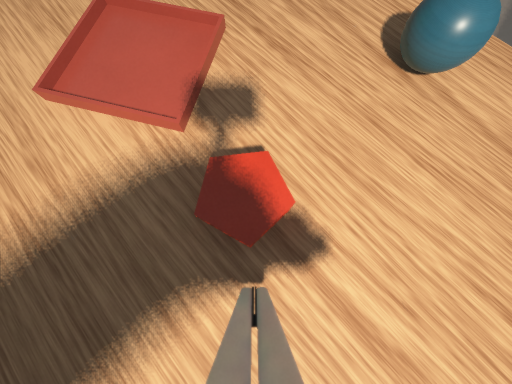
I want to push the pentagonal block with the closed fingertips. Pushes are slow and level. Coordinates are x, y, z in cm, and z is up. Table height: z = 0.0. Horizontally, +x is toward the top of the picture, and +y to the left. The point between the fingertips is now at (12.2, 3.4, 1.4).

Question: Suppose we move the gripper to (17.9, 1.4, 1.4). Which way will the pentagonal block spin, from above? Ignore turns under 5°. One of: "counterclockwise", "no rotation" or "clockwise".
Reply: counterclockwise
